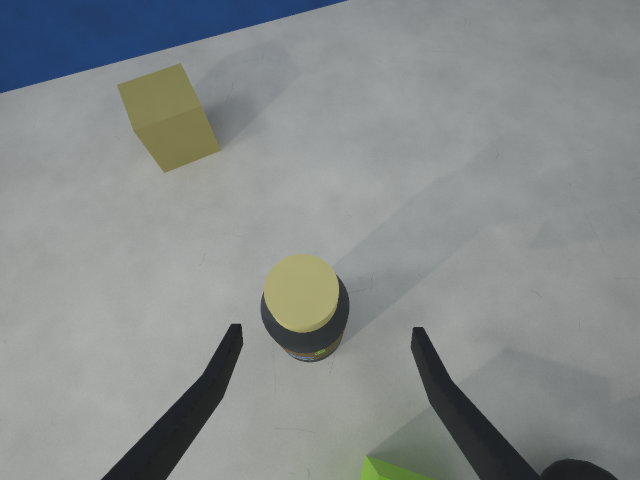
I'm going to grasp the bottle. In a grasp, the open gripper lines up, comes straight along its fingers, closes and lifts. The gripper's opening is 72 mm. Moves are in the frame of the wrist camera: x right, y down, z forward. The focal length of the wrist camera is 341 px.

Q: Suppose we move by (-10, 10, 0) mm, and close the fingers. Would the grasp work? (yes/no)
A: no
